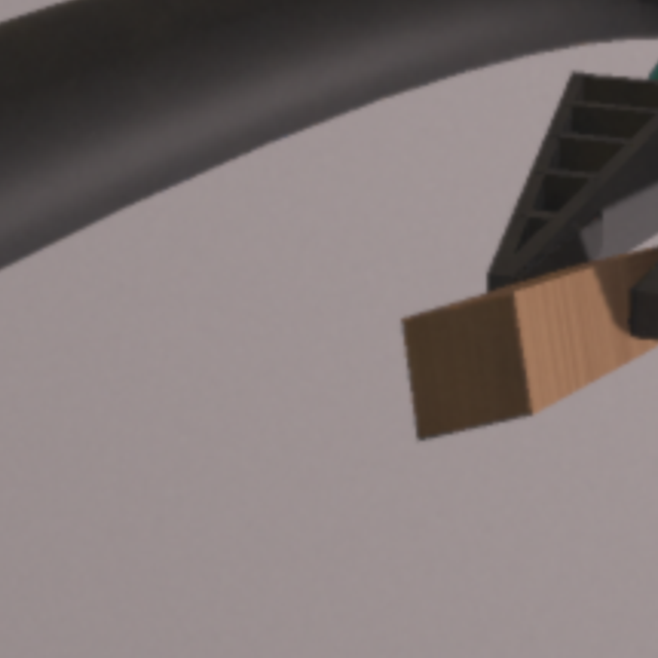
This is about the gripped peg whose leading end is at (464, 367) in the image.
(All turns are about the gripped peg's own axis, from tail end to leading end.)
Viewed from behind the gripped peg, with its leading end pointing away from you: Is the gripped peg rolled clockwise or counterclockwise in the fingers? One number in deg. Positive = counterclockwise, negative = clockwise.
-18
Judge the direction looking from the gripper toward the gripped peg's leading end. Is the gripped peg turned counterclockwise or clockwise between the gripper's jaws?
clockwise
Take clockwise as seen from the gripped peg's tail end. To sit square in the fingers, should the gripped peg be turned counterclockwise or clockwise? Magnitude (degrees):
counterclockwise, 18 degrees
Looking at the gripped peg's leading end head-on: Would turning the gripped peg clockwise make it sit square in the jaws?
yes
